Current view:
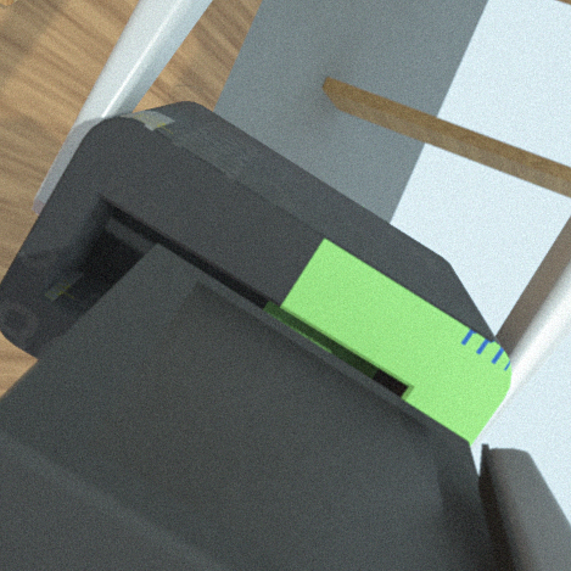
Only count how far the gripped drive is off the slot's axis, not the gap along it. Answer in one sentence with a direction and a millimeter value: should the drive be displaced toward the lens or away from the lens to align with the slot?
It should be displaced 0.8 mm toward the lens.
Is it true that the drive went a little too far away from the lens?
Yes
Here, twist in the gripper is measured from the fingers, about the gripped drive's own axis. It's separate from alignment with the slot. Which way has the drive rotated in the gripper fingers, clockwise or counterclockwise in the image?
Clockwise
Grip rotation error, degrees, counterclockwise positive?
-32°
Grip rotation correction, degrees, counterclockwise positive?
+32°
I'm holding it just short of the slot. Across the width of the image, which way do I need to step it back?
To the left.
